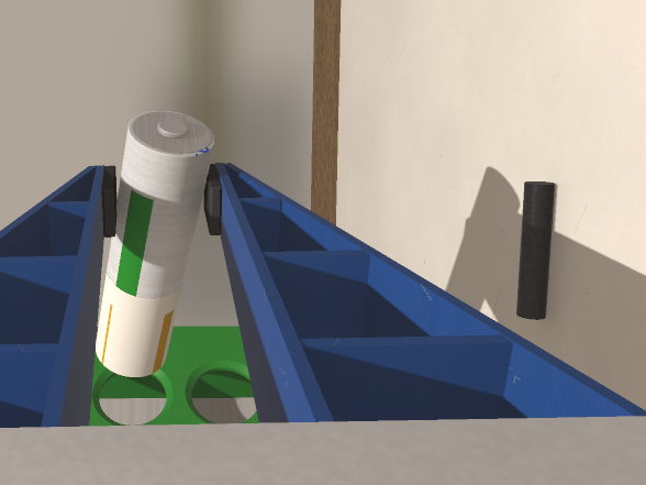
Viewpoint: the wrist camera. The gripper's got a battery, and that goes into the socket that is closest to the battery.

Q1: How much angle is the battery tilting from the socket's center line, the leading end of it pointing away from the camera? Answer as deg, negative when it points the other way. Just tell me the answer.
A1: -4.6
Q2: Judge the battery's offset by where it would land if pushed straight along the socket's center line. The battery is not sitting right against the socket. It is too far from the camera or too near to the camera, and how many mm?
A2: Too near to the camera, by 5.1 mm.
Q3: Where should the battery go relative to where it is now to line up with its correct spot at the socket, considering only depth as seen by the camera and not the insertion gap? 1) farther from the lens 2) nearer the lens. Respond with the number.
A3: 1
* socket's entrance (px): (132, 393)
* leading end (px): (130, 350)
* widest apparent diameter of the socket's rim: 68 px
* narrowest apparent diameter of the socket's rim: 57 px
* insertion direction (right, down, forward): [0.02, 0.77, 0.64]
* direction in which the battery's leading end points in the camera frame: [-0.14, 0.81, 0.57]
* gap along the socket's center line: 25.2 mm
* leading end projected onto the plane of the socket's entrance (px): (133, 408)
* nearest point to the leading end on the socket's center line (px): (130, 335)
